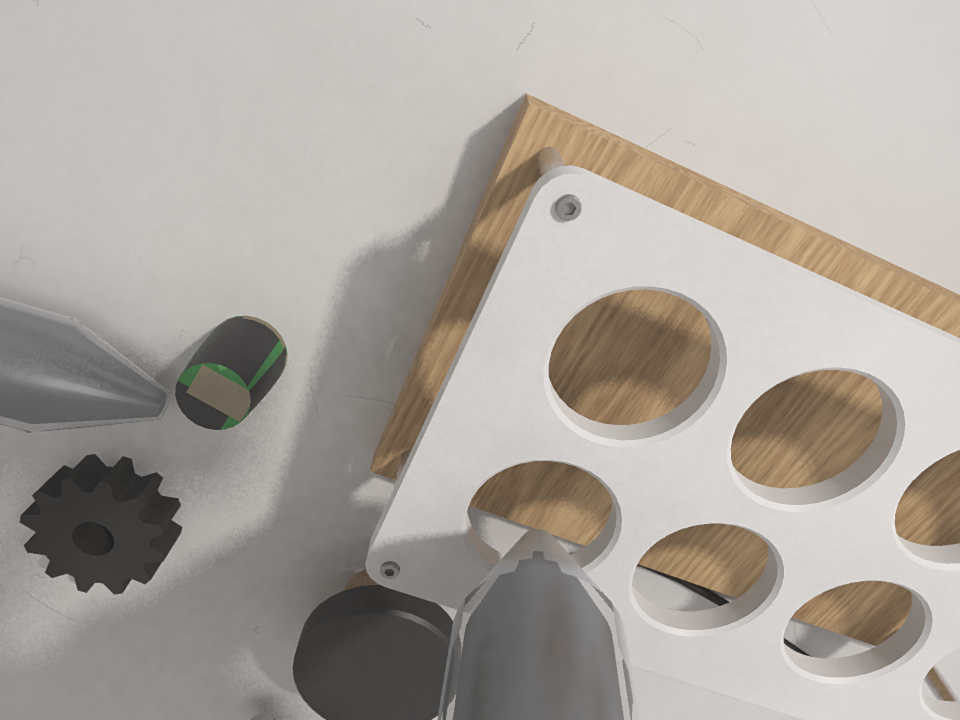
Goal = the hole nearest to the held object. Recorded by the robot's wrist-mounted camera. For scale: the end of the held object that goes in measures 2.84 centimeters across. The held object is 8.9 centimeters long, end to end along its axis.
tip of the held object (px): (537, 544)
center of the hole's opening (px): (541, 525)
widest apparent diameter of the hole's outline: 151 px
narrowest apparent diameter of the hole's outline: 117 px
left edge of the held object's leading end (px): (520, 544)
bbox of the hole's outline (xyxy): [465, 463, 616, 581]
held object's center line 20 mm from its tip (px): (537, 616)
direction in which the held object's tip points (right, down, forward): [0.08, -0.36, 0.93]
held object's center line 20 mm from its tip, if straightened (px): (545, 625)
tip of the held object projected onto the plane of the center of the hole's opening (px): (536, 529)
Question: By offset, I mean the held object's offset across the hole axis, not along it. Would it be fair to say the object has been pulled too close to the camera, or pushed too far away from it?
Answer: pushed
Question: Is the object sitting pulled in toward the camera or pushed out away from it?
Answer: Pushed out away from the camera, 1.0 mm.
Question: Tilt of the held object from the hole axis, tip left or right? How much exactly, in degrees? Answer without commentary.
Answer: 3° right
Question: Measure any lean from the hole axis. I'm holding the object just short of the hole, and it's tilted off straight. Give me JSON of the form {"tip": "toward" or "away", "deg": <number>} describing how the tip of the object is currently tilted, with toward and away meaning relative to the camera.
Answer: {"tip": "away", "deg": 6}
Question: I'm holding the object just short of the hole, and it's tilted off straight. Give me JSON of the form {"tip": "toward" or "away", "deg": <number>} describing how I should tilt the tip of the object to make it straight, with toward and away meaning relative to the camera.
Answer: {"tip": "toward", "deg": 6}
